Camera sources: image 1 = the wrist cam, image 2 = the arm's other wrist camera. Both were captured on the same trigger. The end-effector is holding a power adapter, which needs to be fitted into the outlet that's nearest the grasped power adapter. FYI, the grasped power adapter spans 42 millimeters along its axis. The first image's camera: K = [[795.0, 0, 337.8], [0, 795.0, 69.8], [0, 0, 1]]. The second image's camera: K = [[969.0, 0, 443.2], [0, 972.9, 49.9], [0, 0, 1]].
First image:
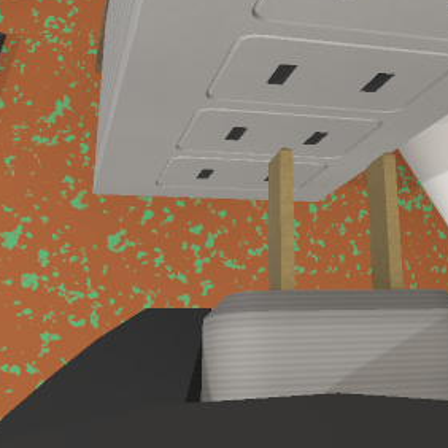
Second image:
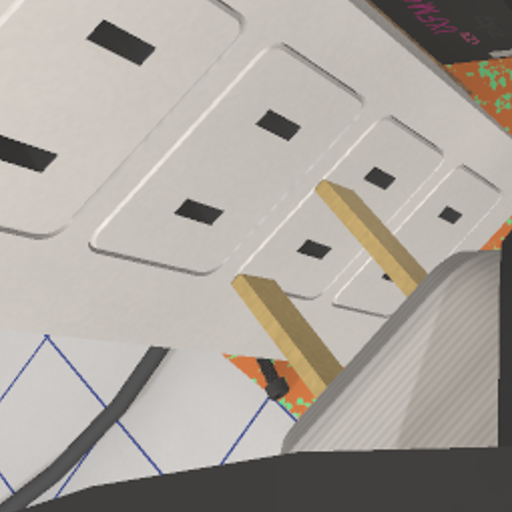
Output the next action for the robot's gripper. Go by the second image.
Twist the power adapter 2.1 deg clockwise, as seen from its back end. Then push it straight in.
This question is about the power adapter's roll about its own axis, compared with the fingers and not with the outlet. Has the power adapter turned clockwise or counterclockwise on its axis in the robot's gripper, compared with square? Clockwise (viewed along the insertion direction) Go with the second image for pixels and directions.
Clockwise
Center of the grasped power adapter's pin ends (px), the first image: (331, 156)
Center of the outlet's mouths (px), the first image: (330, 78)
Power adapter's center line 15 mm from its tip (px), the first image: (335, 283)
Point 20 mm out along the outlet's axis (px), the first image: (335, 239)
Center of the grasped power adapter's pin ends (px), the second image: (291, 233)
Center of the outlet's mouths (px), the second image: (239, 169)
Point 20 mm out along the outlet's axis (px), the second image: (349, 302)
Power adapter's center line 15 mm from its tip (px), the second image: (380, 341)
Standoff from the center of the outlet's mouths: 10.0 mm
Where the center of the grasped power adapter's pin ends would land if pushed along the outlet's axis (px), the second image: (239, 170)
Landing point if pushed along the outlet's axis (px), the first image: (328, 79)
